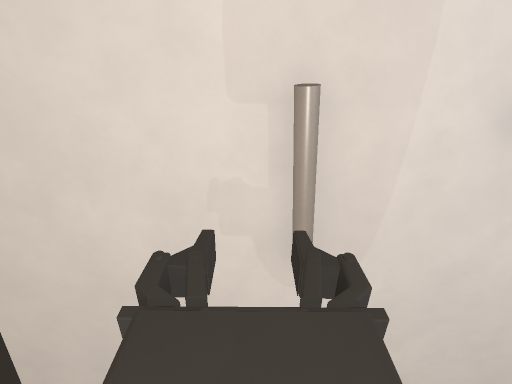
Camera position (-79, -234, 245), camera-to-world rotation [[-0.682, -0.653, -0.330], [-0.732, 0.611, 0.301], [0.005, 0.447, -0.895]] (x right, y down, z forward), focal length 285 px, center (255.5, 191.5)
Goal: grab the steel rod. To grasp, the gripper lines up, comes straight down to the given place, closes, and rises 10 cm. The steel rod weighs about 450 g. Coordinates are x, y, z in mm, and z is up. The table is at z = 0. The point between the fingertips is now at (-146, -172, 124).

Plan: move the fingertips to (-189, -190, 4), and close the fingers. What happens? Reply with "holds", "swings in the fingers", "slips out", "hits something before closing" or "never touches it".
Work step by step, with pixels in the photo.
Open fingertips: (279, 182) and (322, 182)
Their height above the table: 4 mm
Way in: clear.
The fingers overlap it by 16 mm from their tips.
Width at the pads: 20 mm
Once gripped, the pads press on it head-on.
Weight: about 450 g
Center of mass: (304, 188), 4 mm horizontally from the middle of where it's gripped
The pads can hold that.
Answer: holds
